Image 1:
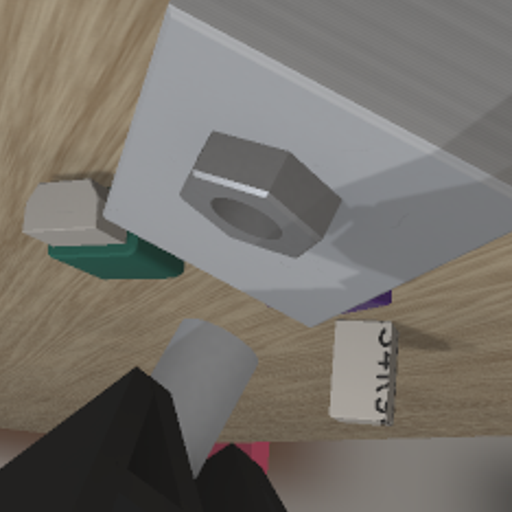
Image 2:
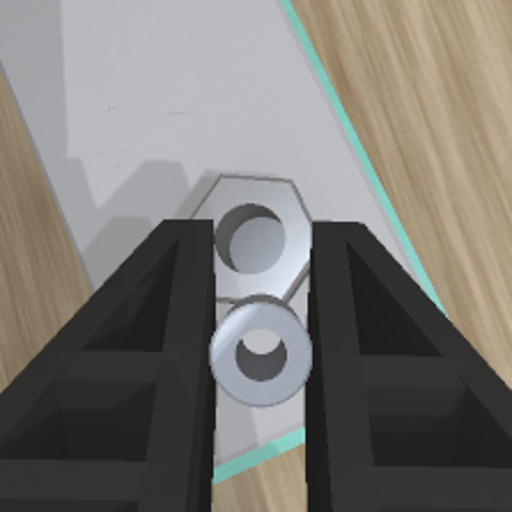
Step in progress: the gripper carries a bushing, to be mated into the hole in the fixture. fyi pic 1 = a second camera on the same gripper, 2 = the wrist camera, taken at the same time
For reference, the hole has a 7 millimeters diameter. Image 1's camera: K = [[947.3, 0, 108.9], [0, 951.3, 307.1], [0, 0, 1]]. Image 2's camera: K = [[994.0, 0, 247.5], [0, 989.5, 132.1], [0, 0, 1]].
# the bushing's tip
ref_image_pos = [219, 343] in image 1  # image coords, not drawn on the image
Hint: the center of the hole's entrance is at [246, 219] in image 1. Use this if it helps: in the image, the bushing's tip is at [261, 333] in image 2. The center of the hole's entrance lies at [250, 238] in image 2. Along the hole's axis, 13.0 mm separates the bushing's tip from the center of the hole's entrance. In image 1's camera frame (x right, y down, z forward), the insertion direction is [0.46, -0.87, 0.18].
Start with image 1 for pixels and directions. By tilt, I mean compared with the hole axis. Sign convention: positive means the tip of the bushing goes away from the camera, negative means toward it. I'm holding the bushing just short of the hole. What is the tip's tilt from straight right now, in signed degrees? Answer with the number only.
7
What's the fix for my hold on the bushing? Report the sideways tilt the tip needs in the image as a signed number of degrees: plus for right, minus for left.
-3°
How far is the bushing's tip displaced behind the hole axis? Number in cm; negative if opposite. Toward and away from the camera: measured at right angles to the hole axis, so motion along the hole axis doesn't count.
-0.9
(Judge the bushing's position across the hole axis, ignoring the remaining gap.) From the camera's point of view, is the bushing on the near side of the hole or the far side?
The near side.
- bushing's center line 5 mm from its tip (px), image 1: [188, 398]
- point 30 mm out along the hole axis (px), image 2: [199, 194]
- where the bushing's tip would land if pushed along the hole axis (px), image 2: [275, 335]
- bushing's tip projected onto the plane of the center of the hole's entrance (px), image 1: [291, 197]
